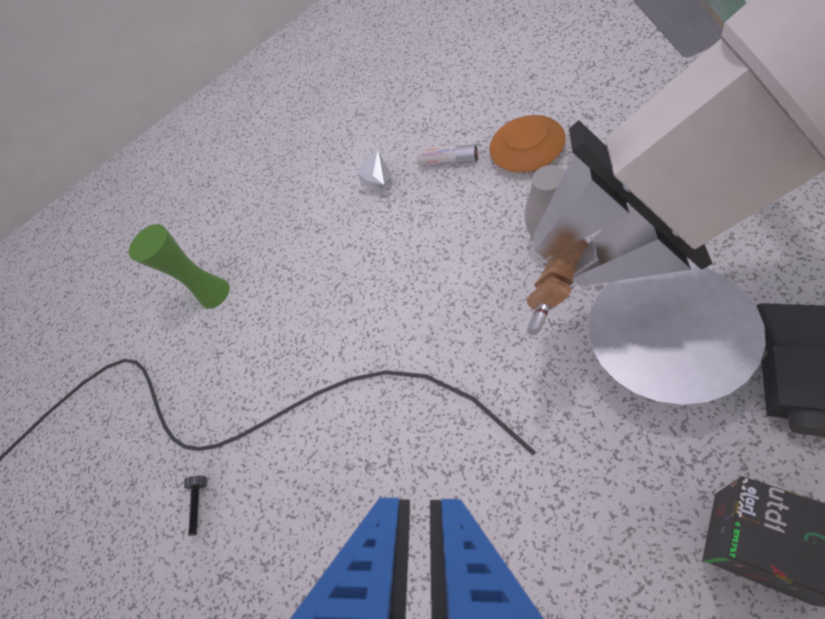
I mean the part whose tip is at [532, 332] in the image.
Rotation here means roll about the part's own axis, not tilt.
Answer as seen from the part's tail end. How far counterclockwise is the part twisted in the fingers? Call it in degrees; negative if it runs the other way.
-20

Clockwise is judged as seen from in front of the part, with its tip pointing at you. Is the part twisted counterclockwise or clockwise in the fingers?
Counterclockwise

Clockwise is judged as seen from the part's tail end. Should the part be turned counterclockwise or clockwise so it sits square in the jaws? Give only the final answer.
Counterclockwise

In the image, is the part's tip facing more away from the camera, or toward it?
Toward

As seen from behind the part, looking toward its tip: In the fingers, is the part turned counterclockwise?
No
